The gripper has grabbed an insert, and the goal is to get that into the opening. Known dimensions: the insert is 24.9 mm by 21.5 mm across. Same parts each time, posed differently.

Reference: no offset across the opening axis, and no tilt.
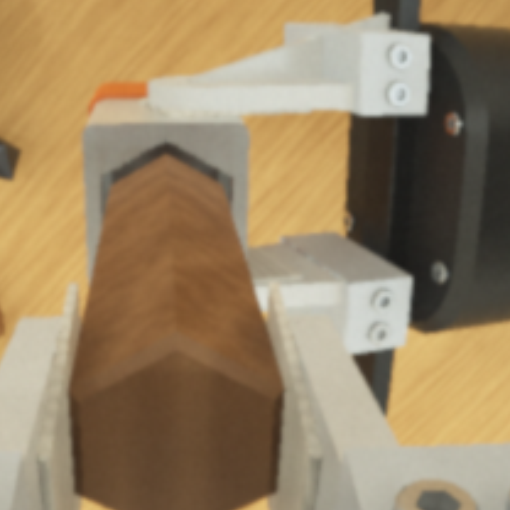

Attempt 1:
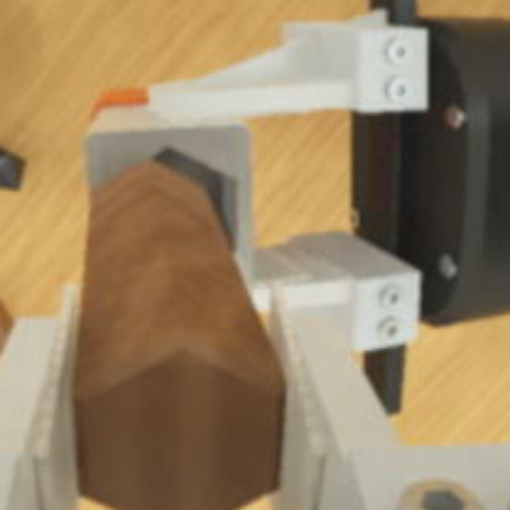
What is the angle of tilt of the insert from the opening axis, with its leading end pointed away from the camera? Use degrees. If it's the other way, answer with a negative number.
0.1
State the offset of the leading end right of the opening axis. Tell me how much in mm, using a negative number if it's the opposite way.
-5
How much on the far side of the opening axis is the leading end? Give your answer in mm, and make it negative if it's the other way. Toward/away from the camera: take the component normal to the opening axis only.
-1
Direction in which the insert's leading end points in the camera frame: [-0.02, -0.41, 0.91]

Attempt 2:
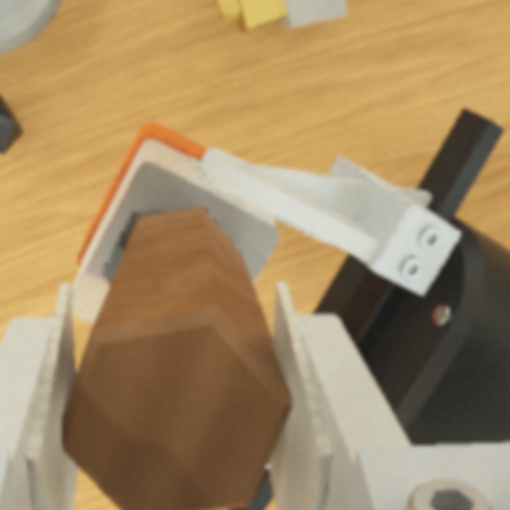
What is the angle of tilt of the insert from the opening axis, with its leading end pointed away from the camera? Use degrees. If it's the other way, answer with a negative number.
5.2
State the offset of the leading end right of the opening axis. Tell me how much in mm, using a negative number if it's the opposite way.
2
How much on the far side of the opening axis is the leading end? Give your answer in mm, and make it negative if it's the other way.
-3
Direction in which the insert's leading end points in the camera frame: [0.07, -0.28, 0.96]

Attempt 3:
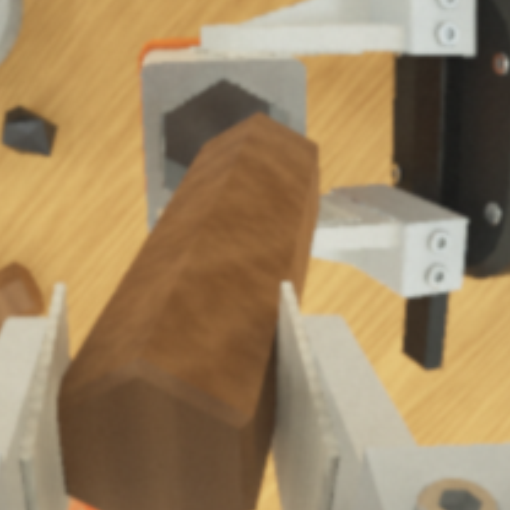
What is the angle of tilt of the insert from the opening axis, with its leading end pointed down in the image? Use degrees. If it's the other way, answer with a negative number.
-8.4
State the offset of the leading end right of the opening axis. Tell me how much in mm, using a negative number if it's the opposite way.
7
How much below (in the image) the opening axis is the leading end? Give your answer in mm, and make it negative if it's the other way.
3
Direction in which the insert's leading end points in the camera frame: [0.27, -0.52, 0.81]

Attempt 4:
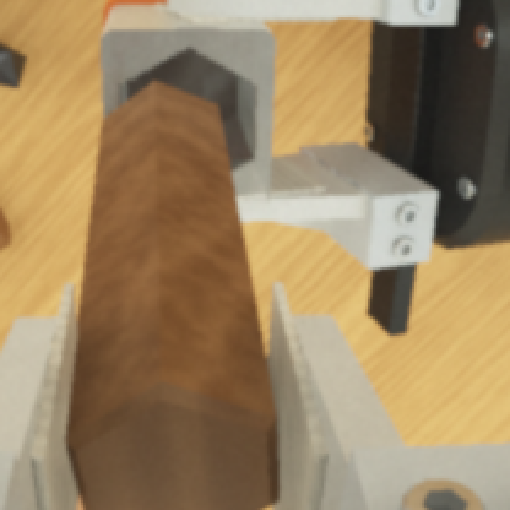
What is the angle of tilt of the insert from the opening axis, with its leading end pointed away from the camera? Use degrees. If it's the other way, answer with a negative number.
-6.4
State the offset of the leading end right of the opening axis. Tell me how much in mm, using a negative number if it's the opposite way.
-5
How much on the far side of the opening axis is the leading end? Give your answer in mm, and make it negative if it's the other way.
3
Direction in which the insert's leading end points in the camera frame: [0.02, -0.61, 0.80]

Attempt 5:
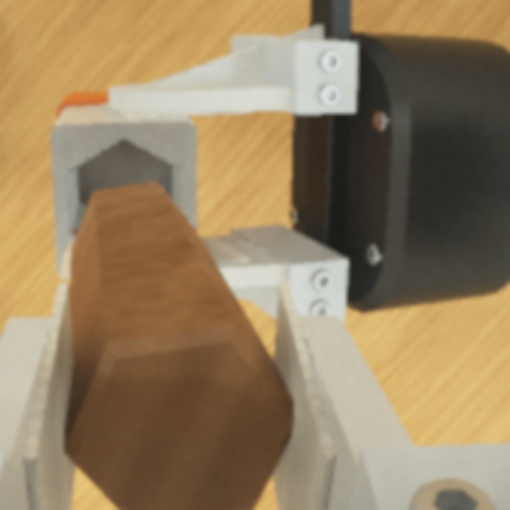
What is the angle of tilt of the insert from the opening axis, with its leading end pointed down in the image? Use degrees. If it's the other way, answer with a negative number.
2.3
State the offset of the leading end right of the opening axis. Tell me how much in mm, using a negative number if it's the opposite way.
1
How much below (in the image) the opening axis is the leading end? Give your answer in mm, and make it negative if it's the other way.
2
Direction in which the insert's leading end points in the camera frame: [-0.06, -0.35, 0.93]

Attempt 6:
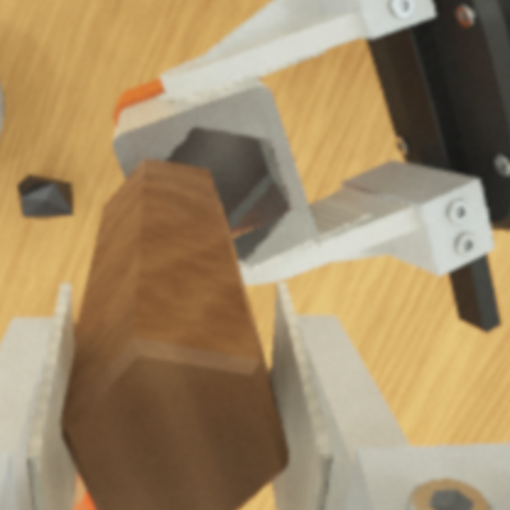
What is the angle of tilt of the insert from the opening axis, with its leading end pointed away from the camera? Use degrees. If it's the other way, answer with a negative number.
0.0
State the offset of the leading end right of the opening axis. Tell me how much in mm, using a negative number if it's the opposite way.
-11
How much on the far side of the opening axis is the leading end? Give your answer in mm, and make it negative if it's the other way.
2
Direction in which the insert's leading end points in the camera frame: [0.03, -0.41, 0.91]

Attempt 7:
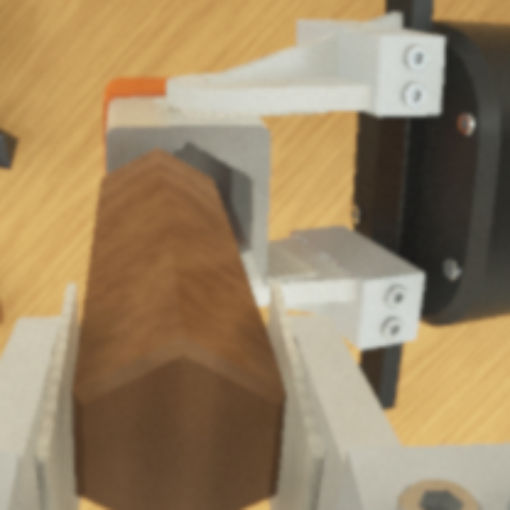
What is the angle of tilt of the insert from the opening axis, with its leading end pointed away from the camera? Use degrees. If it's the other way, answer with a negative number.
0.6
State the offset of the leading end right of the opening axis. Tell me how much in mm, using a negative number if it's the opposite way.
-6
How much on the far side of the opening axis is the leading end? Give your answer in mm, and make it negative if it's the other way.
-3
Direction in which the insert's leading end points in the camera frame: [0.00, -0.43, 0.90]
